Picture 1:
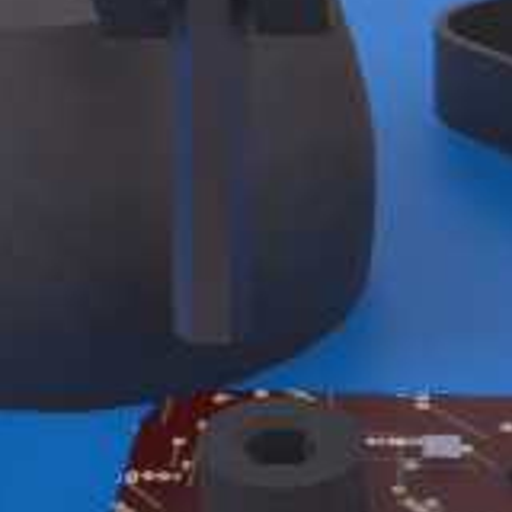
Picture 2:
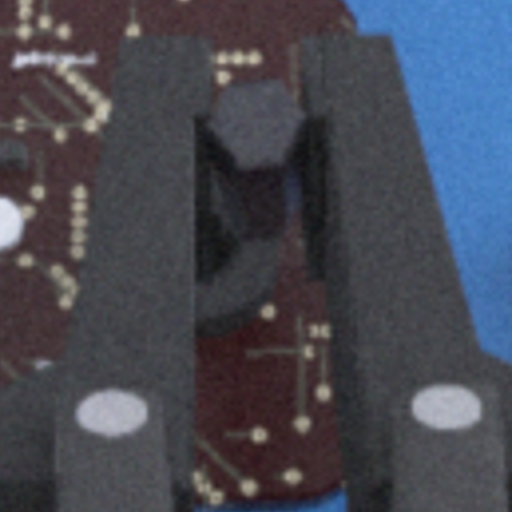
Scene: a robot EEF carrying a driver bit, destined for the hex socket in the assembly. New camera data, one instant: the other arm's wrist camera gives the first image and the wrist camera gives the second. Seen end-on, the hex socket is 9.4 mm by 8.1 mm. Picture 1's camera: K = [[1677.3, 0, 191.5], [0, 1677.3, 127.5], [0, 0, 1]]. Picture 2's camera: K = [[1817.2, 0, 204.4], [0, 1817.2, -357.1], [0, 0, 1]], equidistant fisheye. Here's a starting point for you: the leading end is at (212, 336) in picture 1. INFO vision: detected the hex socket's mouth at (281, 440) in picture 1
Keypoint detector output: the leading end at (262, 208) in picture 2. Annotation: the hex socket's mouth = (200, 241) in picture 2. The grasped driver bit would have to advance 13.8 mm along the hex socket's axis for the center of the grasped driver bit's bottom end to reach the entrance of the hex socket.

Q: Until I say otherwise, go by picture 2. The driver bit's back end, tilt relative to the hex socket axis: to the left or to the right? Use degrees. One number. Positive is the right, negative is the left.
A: -1
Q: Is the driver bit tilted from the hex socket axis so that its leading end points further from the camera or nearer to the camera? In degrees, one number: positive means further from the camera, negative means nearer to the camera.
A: 9
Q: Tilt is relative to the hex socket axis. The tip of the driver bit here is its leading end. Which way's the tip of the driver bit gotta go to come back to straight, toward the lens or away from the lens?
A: Toward
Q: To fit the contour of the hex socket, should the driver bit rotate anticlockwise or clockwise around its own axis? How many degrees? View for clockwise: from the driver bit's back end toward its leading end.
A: 5° clockwise
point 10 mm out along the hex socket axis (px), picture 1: (278, 366)
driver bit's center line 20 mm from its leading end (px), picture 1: (210, 169)
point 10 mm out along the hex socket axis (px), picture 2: (198, 219)
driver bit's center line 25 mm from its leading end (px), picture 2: (260, 178)
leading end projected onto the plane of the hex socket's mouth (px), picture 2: (260, 239)
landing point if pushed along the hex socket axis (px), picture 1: (218, 439)
